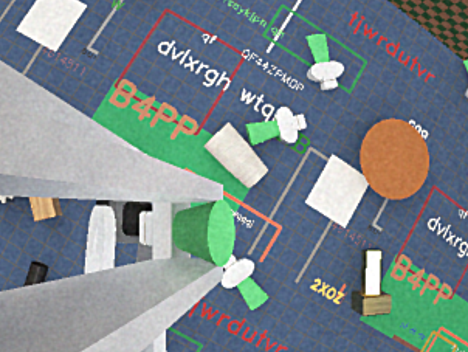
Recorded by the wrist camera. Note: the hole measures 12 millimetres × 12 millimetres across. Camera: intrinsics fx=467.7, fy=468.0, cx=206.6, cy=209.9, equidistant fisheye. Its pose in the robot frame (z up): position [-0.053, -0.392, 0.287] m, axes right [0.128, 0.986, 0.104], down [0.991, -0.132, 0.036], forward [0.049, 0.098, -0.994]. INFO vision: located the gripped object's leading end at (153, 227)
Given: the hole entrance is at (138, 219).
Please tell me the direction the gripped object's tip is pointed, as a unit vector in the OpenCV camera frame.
[-0.49, 0.00, 0.87]

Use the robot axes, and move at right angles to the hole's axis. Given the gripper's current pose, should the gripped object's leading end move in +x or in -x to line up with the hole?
-x

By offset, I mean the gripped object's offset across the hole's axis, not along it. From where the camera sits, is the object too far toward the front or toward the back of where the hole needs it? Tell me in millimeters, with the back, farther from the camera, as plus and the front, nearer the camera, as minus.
-3.9 mm

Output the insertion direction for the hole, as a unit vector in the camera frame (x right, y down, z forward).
[-0.51, 0.02, 0.86]

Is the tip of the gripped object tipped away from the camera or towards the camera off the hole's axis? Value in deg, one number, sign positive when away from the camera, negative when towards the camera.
2

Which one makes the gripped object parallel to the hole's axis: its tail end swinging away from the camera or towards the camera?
away

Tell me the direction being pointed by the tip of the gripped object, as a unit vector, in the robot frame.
[-0.02, -0.39, -0.92]

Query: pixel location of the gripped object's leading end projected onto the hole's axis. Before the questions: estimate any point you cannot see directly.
(164, 218)

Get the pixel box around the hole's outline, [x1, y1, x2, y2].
[122, 201, 153, 236]

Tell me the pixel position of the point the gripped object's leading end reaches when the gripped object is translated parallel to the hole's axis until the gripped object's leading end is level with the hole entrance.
(128, 227)

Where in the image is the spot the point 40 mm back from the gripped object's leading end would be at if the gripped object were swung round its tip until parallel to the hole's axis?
(220, 229)

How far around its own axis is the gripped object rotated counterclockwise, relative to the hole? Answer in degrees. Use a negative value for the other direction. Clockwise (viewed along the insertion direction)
3

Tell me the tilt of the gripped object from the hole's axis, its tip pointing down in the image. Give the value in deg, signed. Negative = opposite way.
-1

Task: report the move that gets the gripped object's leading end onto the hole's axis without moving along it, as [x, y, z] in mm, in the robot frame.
[-2.3, 3.9, -1.8]

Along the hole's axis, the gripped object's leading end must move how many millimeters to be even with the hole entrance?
22.6 mm

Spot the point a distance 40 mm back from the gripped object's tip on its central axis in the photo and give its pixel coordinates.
(216, 232)
